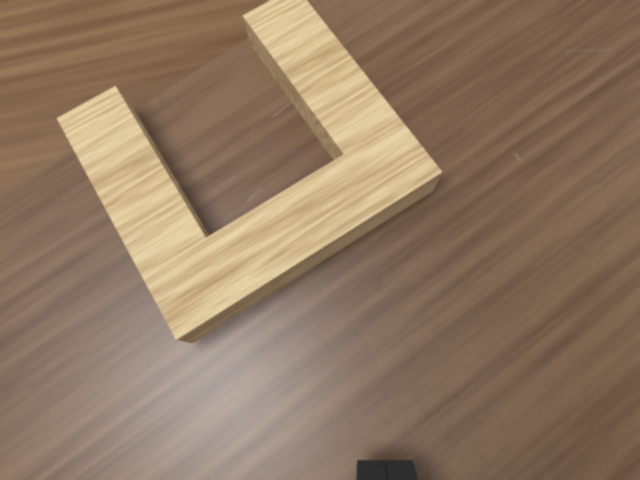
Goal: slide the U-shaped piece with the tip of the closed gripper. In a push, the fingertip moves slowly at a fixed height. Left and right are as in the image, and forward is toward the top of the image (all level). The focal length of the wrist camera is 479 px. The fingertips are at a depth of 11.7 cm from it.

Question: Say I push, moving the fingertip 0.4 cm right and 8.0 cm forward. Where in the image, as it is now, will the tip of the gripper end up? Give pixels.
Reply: (389, 172)

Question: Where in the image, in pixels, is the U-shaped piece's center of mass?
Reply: (257, 171)

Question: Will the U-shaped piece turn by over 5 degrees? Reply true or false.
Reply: true

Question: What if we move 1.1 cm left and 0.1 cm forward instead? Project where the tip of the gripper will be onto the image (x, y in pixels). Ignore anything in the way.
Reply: (338, 467)

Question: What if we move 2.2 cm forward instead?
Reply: (381, 381)

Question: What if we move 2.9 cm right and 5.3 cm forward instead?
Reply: (486, 263)
